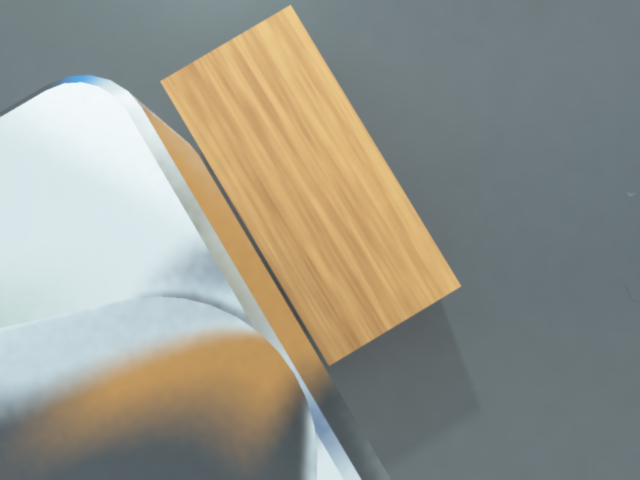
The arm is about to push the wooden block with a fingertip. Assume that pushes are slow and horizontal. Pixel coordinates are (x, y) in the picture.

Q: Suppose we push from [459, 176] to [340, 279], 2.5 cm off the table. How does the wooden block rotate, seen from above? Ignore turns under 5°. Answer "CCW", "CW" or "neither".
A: CW
